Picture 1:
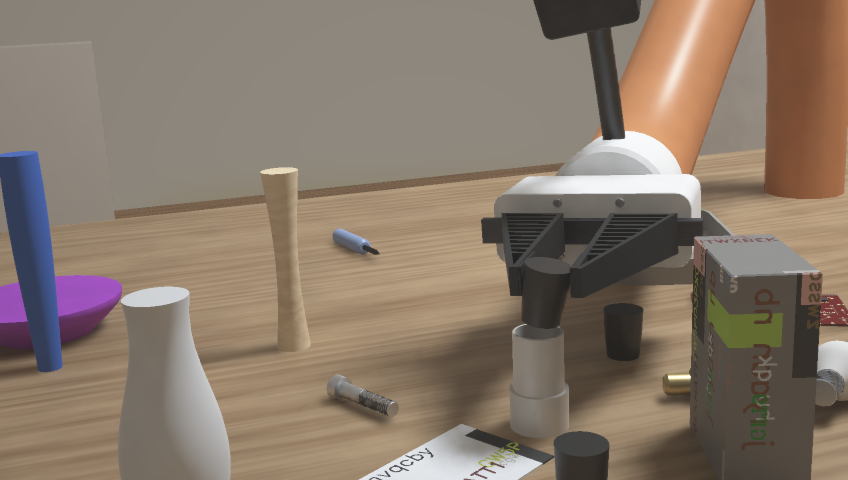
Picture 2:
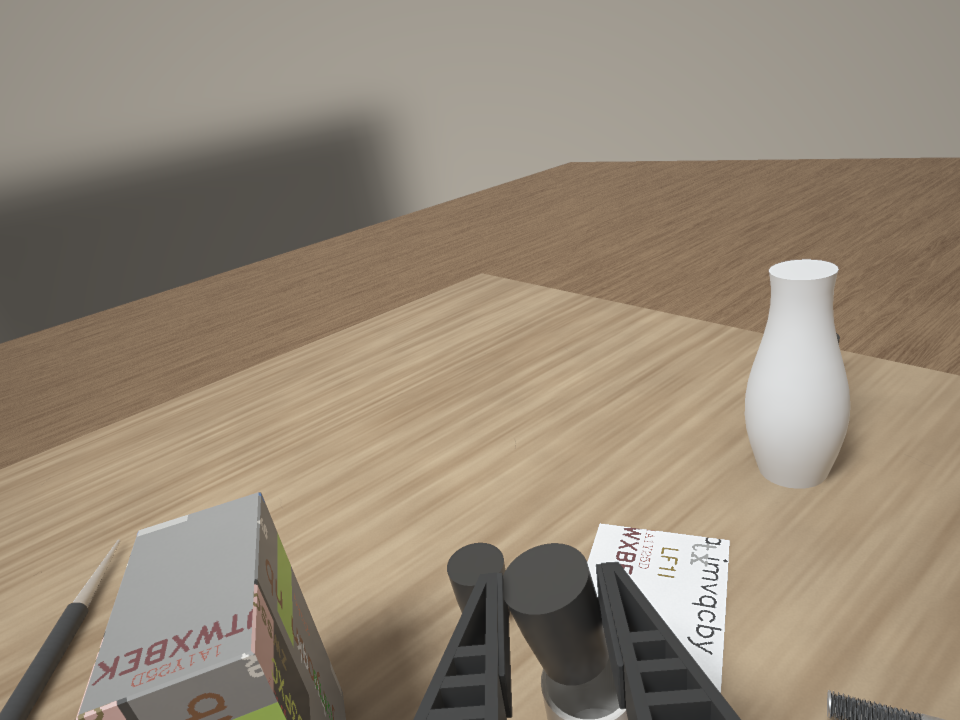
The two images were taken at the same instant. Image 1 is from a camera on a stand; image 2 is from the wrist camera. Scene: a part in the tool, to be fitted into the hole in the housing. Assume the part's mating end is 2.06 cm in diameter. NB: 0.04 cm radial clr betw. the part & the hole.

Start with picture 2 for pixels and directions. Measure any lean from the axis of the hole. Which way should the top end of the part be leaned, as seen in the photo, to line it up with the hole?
Right
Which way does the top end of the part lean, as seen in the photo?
Left
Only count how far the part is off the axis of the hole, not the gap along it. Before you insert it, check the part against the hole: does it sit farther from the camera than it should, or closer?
Farther
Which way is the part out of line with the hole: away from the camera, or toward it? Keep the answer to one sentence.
It is out of line away from the camera.
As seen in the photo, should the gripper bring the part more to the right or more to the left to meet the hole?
It should bring it more to the right.
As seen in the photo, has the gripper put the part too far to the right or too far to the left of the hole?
It has put it too far to the left.
